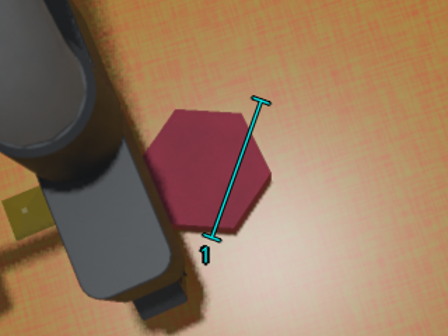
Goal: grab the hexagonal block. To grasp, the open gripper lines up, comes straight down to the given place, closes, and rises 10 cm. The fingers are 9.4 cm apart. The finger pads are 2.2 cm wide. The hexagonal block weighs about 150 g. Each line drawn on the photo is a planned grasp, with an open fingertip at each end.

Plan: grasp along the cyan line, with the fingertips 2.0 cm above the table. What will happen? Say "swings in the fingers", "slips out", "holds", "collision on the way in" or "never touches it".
holds
